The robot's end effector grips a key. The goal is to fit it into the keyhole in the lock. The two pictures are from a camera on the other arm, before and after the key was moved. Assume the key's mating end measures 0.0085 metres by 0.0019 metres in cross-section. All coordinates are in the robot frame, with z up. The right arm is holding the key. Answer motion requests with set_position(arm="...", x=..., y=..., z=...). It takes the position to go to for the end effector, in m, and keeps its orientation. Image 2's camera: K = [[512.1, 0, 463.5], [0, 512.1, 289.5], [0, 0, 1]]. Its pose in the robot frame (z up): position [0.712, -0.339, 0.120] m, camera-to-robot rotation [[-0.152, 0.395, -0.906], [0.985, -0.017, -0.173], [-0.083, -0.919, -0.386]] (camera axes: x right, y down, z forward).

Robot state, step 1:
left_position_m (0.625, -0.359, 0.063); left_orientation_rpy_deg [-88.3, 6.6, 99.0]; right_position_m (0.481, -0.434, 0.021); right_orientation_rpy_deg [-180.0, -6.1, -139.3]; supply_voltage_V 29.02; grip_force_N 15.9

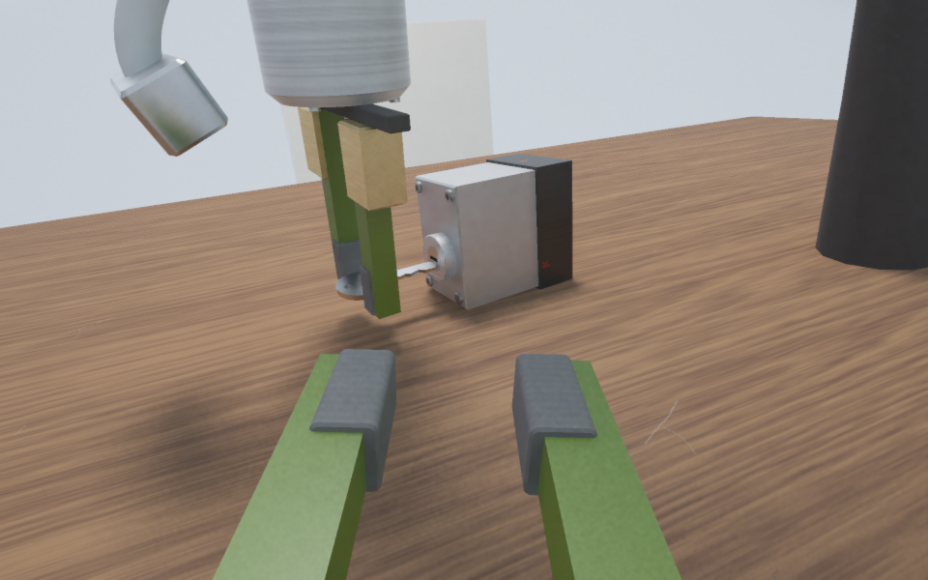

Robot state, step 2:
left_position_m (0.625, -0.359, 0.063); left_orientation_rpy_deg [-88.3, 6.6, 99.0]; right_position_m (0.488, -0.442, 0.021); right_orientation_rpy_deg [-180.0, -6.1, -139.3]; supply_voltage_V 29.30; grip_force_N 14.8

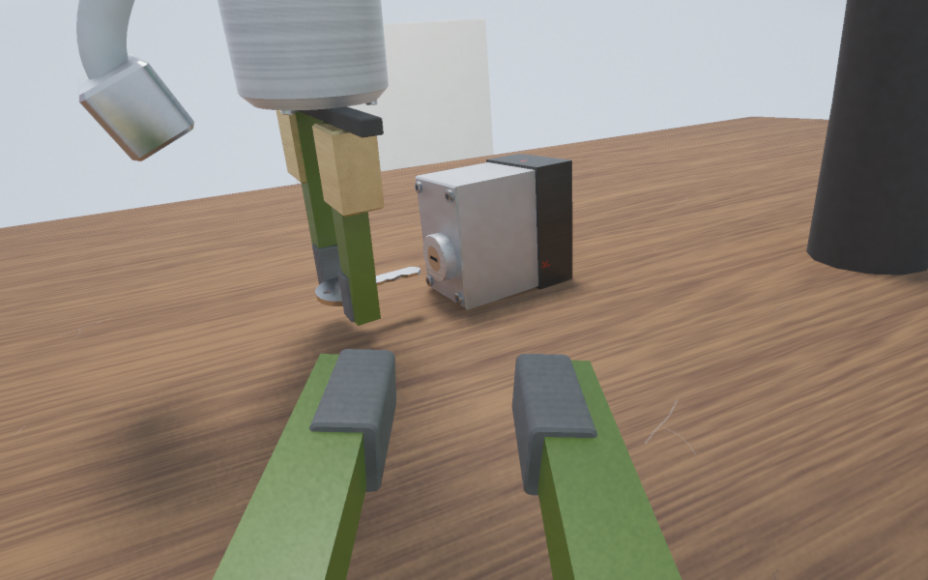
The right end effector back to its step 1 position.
set_position(arm="right", x=0.481, y=-0.434, z=0.021)

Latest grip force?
14.8 N
